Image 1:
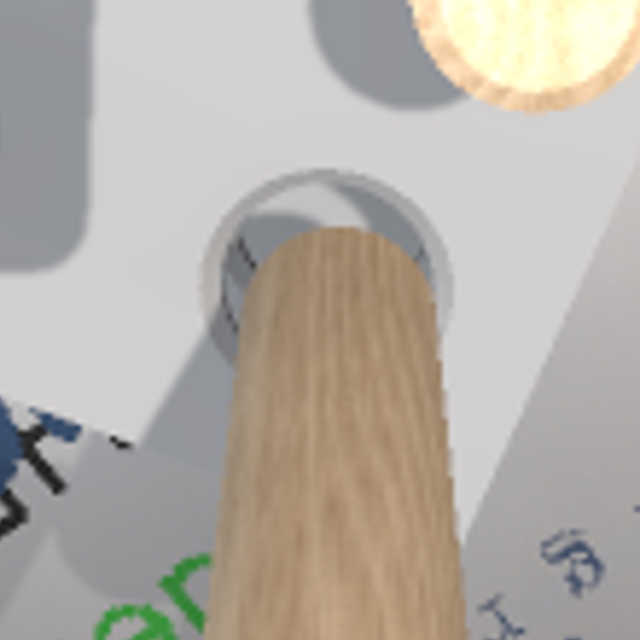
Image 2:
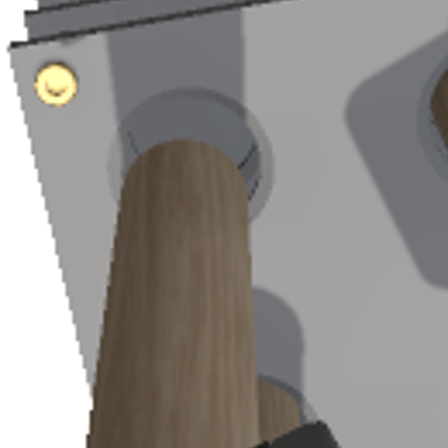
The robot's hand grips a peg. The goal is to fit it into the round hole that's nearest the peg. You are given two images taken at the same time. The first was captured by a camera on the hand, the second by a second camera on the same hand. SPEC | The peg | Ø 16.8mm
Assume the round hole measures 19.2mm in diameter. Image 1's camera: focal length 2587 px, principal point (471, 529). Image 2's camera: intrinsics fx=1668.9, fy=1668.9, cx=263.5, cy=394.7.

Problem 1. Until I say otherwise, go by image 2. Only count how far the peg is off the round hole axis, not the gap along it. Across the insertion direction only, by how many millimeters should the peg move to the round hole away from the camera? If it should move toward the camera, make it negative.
-1 mm
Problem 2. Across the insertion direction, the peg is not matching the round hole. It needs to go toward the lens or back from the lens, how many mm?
Toward the lens, 1 mm.
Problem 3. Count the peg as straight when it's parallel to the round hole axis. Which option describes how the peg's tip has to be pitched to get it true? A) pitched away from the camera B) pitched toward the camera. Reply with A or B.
A
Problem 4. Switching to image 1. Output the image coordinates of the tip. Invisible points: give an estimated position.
(339, 312)
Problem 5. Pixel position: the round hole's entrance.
(326, 291)
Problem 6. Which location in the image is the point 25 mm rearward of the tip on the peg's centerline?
(338, 414)
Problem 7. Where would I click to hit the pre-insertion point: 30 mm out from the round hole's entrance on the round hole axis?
(316, 423)
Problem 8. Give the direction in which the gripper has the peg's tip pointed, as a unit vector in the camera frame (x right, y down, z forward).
[-0.04, -0.40, 0.92]
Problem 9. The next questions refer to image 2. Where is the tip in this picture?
(184, 194)
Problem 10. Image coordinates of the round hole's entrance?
(191, 169)
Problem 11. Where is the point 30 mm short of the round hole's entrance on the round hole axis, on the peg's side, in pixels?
(187, 246)
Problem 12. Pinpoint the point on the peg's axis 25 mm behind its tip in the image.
(181, 270)
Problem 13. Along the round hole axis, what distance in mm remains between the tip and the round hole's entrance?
7 mm
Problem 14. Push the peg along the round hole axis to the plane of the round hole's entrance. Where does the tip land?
(185, 178)
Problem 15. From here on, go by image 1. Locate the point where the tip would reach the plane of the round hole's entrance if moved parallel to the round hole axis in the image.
(341, 285)
